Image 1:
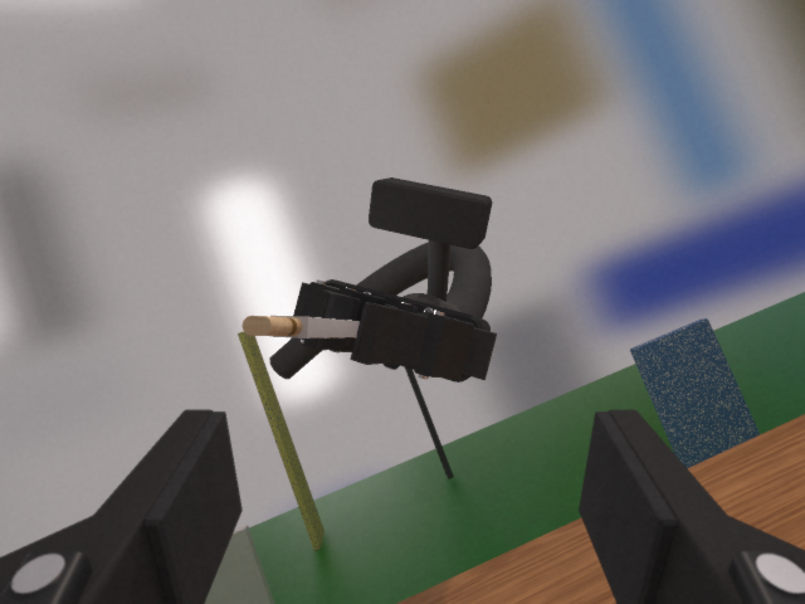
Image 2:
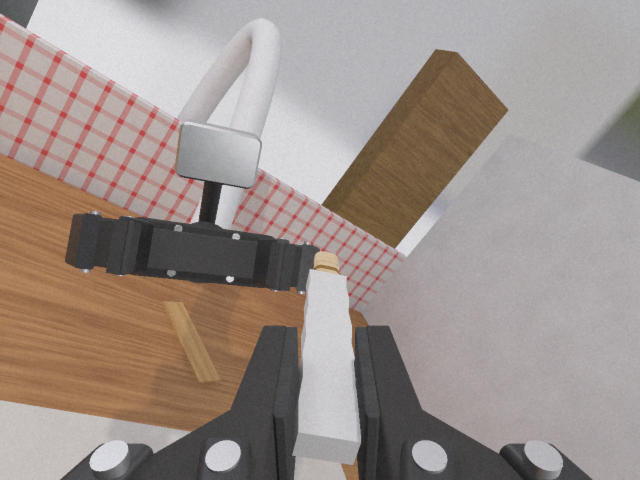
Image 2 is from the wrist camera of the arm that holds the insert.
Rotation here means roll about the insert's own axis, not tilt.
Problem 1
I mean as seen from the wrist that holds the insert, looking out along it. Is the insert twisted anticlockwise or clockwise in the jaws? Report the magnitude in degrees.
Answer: Clockwise, 12.5°

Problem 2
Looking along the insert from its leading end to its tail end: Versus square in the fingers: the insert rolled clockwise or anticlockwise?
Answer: Anticlockwise

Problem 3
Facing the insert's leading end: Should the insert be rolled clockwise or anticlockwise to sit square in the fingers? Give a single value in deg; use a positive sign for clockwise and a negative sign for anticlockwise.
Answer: 12.5

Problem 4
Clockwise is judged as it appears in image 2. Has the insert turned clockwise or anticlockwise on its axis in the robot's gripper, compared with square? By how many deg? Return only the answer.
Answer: Clockwise, 12.5°
